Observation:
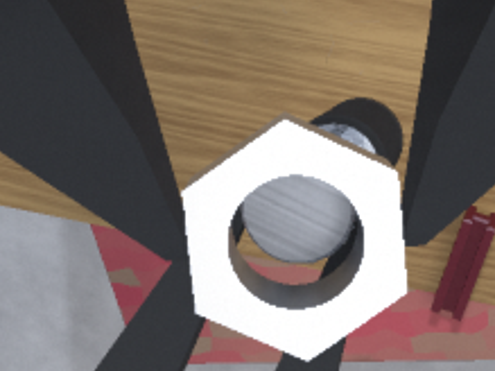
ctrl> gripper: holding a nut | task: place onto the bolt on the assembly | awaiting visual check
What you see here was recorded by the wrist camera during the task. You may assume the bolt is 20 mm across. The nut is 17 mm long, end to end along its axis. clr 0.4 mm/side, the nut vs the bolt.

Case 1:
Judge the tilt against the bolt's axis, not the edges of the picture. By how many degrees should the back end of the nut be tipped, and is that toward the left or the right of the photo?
9°, toward the left.
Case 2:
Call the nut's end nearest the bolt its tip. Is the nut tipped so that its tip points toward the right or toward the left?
Its tip points toward the left.
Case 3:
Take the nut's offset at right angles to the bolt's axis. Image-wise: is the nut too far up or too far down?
Too far down
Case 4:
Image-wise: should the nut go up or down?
Up
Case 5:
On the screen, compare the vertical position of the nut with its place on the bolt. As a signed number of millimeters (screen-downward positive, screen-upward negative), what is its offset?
+2 mm
